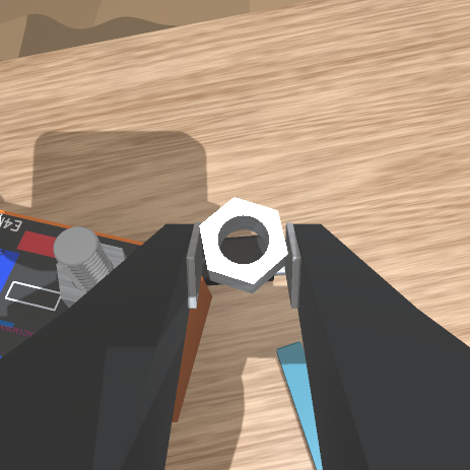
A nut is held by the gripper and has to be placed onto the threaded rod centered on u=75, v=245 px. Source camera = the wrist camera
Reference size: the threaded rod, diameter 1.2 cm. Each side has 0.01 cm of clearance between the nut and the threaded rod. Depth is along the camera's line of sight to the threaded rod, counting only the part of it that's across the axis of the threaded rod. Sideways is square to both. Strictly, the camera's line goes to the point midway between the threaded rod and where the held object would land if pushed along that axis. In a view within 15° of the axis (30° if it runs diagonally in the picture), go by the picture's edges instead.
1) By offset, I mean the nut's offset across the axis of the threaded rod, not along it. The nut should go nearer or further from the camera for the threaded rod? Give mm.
Further, 18.5 mm.
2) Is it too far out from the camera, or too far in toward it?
Too far in toward the camera, 18.5 mm.
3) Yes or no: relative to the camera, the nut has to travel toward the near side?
No
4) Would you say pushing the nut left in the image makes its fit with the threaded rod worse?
No
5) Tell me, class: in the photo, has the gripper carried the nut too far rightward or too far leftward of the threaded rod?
It has carried it too far rightward.
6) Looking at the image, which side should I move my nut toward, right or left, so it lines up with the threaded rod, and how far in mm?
Left, 39.9 mm
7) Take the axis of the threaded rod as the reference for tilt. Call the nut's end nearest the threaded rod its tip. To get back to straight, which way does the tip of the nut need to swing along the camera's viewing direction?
Toward the camera
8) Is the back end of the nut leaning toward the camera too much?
Yes
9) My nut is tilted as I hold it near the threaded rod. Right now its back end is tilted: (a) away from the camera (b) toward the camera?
b
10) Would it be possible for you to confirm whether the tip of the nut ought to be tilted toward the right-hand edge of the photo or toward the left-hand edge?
It ought to be tilted toward the left-hand edge.
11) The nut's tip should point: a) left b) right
a
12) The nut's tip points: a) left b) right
b
